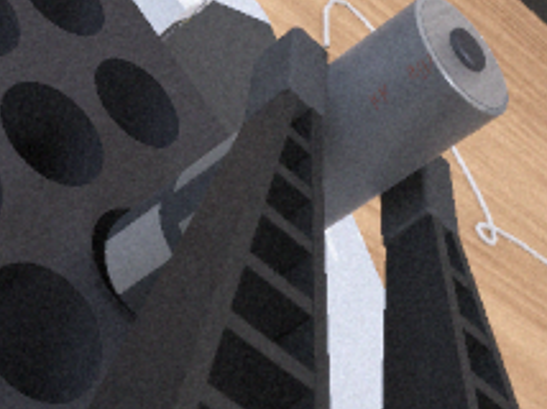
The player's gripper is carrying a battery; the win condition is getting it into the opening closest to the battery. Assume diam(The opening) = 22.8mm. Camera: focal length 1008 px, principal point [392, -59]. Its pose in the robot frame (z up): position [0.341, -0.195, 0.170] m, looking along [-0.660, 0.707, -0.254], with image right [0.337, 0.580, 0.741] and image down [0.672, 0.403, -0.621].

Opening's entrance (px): [143, 263]
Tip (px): [154, 268]
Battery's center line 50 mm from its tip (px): [365, 121]
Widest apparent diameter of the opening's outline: 129 px
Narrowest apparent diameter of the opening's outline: 81 px
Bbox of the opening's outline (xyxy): [92, 208, 191, 323]
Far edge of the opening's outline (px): [173, 240]
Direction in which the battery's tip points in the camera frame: [-0.74, 0.57, 0.36]
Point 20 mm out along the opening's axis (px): [222, 201]
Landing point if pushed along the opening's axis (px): [136, 282]
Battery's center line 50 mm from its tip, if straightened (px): [367, 99]
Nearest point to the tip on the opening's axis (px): [160, 250]
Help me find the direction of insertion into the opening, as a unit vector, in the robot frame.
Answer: [0.00, 0.00, -1.00]
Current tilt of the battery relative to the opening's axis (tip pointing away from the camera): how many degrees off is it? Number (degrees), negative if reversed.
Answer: 6
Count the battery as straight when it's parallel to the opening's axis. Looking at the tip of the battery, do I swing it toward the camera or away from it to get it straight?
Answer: Toward
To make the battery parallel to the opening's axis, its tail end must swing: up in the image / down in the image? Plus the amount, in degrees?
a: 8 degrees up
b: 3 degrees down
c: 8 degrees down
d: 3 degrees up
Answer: d
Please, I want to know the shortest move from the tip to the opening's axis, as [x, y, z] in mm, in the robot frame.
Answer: [-4.1, 2.5, 0.0]
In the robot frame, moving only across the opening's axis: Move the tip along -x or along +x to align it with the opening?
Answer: -x
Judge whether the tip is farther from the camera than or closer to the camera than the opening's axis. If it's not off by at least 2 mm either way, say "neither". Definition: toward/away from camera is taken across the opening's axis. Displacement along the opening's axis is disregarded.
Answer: Closer
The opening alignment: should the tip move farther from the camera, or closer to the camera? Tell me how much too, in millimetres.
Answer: Farther, 4.5 mm
